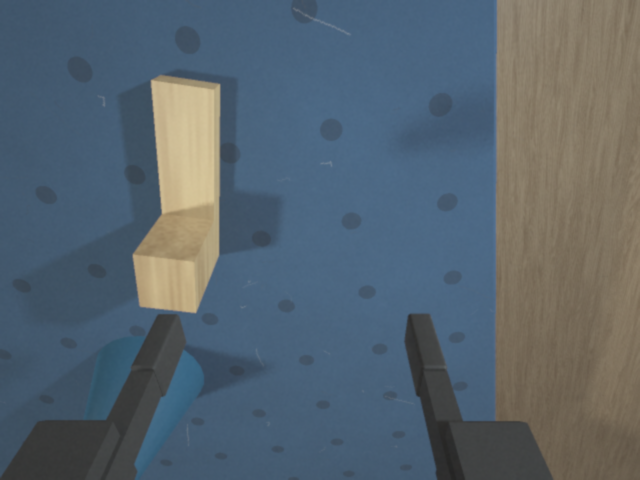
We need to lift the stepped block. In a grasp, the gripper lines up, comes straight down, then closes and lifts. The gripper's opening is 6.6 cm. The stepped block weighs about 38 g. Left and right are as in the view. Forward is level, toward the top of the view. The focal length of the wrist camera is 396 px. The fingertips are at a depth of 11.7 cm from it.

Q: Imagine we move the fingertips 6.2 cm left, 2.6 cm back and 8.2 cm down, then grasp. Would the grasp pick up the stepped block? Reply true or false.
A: true

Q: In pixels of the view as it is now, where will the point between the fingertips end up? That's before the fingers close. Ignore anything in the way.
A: (185, 246)

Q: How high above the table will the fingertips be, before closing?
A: 2.6 cm

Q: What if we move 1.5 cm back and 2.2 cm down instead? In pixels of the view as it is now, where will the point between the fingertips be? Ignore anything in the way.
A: (299, 314)

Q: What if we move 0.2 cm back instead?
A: (294, 333)

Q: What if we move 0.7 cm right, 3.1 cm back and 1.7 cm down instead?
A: (317, 354)

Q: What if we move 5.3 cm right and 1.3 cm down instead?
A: (461, 301)
